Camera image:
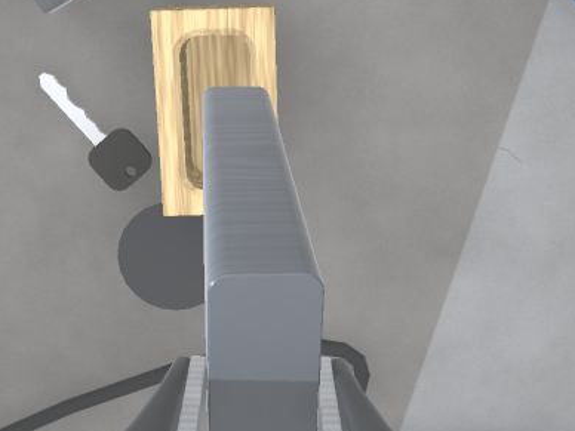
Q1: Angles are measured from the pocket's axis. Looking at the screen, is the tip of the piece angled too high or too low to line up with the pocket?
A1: Too high

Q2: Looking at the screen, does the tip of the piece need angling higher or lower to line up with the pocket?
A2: Lower

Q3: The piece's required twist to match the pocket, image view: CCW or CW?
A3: CCW

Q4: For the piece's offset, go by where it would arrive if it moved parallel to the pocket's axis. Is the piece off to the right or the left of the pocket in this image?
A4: The right

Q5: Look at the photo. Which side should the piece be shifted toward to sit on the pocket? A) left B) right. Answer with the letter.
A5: A

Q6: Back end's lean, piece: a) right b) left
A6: a

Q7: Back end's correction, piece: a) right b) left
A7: b

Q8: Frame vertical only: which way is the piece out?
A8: Toward the bottom
